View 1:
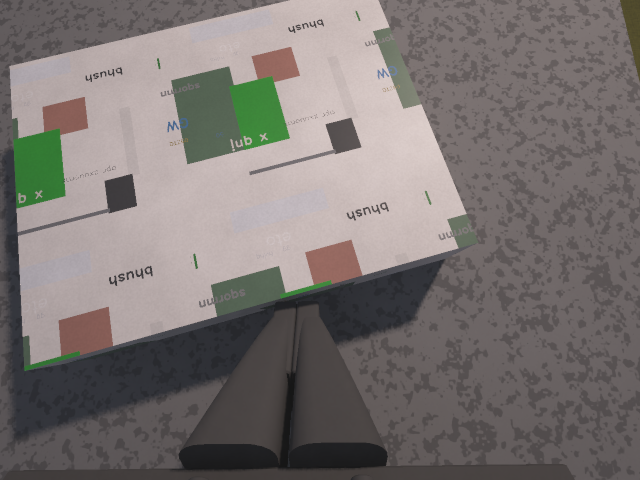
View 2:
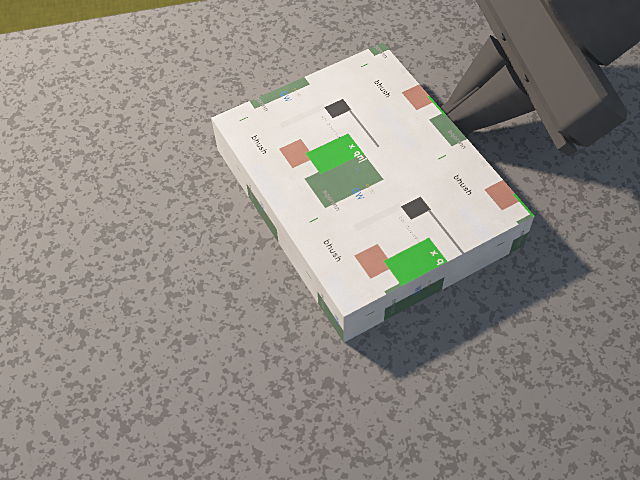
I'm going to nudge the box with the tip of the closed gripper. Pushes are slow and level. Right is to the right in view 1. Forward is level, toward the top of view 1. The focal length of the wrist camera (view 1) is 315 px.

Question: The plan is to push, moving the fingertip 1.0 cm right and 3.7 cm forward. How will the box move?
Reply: It slides, and turns counterclockwise by about 15° (seen from above).

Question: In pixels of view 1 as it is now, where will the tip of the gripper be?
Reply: (324, 227)

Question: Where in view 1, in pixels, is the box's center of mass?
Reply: (234, 165)

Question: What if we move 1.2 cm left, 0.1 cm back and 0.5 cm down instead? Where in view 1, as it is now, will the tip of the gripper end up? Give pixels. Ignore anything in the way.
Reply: (267, 323)

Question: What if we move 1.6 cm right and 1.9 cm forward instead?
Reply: (340, 271)

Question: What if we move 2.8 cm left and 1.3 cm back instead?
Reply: (222, 356)
